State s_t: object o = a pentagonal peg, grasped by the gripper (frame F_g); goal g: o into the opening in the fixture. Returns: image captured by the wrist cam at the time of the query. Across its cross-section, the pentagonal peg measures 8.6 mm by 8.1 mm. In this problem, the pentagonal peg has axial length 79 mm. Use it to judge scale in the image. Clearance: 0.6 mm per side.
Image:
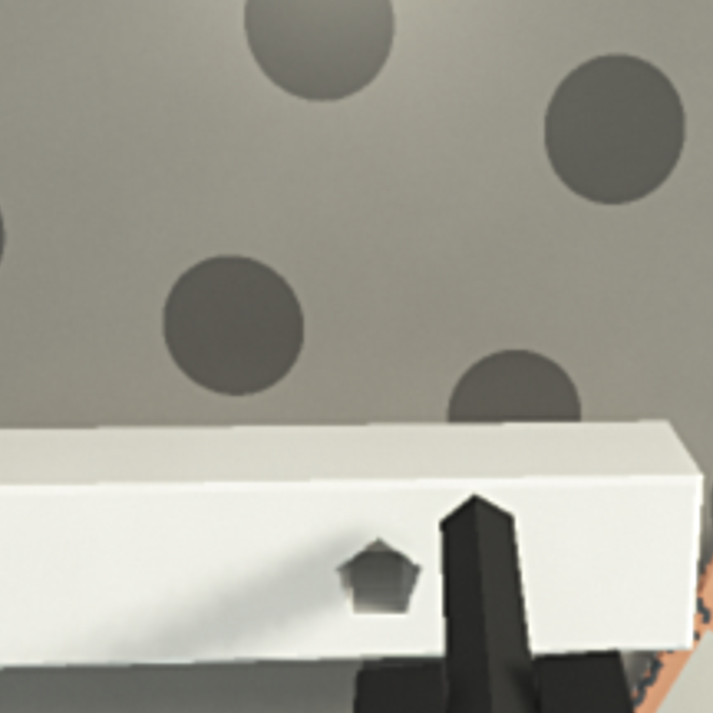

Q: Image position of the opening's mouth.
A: (379, 581)
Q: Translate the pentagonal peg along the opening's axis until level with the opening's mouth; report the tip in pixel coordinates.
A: (472, 510)
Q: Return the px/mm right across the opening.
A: 8.4
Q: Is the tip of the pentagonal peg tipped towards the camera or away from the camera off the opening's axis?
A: Towards
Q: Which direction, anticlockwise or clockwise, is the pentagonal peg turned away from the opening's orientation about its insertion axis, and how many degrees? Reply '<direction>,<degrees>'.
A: anticlockwise,4.9
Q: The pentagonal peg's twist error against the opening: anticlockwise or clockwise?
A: The twist error is anticlockwise.
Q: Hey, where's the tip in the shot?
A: (477, 528)
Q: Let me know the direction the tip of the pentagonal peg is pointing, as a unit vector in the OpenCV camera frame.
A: [-0.06, -0.52, 0.85]
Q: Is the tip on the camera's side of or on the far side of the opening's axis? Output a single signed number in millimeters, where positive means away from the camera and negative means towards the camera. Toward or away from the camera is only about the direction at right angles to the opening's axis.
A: -7
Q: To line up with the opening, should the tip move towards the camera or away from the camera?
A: Away
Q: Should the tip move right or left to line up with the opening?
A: Left
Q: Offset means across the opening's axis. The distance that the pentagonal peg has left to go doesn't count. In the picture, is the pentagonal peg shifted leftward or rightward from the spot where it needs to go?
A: It's shifted rightward.
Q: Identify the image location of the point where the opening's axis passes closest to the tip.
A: (381, 601)
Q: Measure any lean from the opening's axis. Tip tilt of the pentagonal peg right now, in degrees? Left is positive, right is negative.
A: -3.6°
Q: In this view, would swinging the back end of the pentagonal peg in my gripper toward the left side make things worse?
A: Yes
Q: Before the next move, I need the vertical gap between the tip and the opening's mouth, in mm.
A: 7 mm
